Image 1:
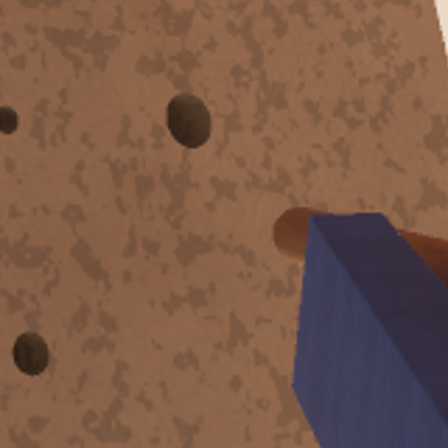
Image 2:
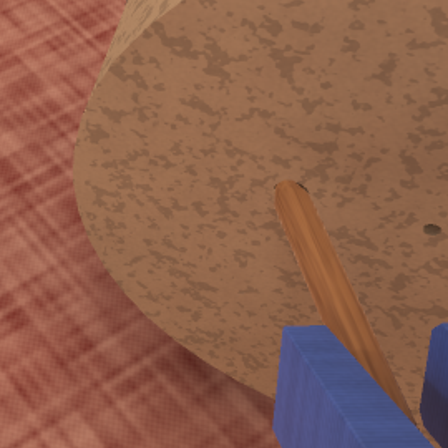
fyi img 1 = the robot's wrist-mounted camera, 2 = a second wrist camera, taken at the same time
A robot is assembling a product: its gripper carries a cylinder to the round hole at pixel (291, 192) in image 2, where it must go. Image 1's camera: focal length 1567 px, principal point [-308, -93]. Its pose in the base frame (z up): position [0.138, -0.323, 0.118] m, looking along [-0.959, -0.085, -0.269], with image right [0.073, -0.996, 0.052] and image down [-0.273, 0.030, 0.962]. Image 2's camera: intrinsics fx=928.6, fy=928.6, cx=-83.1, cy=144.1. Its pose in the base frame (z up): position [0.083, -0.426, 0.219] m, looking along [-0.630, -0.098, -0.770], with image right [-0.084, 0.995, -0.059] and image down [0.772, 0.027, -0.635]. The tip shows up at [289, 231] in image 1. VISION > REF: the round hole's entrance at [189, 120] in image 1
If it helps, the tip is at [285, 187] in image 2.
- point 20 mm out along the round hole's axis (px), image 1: [345, 84]
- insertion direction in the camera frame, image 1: [-0.37, 0.27, 0.89]
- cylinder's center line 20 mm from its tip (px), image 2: [334, 297]
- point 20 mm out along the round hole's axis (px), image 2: [270, 298]
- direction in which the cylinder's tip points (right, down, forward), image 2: [0.00, -0.65, 0.76]
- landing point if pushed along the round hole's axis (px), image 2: [294, 143]
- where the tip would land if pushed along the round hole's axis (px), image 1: [224, 239]
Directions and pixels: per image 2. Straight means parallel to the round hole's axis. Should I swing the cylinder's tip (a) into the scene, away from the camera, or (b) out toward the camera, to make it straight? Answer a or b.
b
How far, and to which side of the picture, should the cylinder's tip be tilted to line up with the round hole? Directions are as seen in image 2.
24° to the right
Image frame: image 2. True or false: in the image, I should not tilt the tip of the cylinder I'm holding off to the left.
True
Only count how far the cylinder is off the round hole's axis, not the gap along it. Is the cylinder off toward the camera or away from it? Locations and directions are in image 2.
toward
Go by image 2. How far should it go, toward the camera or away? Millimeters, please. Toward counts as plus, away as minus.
-11.3 mm
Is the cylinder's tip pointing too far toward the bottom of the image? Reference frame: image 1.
No
